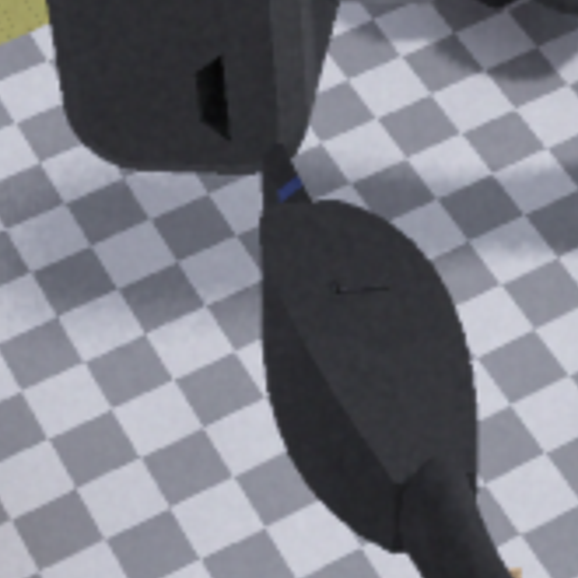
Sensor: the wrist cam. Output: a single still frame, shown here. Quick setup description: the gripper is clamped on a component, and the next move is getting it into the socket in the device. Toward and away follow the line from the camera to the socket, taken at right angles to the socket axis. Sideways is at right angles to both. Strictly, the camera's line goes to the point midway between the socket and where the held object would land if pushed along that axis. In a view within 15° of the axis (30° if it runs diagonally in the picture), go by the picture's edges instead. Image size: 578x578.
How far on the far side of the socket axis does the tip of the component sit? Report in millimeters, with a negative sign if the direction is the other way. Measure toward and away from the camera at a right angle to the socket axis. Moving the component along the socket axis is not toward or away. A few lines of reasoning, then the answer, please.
Tip at (268, 171), socket at (212, 98)
Gap along the axis ≈ 3.1 mm
Pushed straight in, it lands at (274, 149)
Its miss has a component of 27.7 px away from the camera
Scale that way ≈ 12.34 px/mm
Offset = 27.7 / 12.34 = 2.2 mm
Answer: 2.2
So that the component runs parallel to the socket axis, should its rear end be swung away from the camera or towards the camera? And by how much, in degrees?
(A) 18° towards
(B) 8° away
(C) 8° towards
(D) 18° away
B
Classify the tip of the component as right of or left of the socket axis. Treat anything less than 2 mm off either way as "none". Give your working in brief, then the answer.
Tip at (268, 171), socket at (212, 98)
Gap along the axis ≈ 3.1 mm
Pushed straight in, it lands at (274, 149)
Its miss has a component of 74.6 px right
Scale that way ≈ 14.51 px/mm
Offset = 74.6 / 14.51 = 5.1 mm
Answer: Right
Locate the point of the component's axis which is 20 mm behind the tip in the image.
(341, 321)
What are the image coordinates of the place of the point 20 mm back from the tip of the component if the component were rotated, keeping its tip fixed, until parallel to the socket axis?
(223, 334)
